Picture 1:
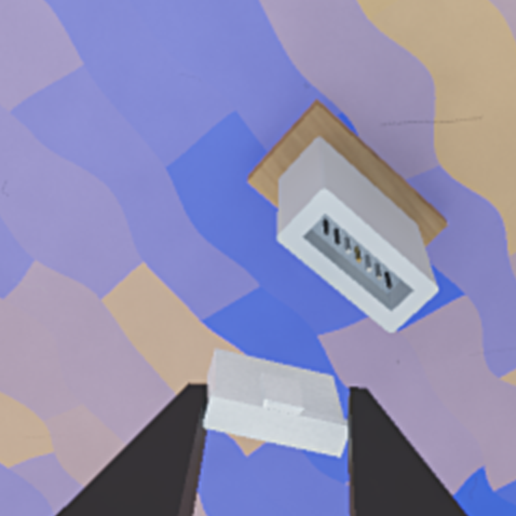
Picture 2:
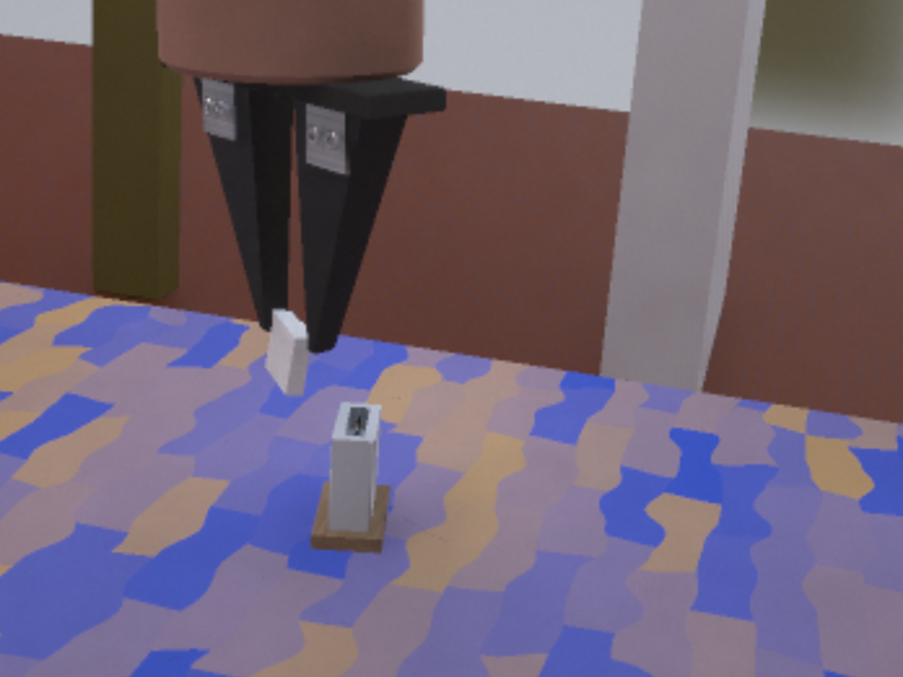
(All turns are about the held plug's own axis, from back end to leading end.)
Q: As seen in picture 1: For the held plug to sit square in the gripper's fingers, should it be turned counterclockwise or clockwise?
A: counterclockwise
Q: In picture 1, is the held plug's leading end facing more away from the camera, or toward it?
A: away
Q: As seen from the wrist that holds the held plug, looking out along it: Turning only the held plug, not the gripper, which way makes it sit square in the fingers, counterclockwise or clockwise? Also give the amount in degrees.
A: counterclockwise, 16°
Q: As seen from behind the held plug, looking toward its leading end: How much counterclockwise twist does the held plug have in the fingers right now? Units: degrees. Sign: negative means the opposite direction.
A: -16
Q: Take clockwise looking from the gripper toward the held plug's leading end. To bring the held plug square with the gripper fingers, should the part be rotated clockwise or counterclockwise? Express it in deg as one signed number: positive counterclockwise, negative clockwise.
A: +16
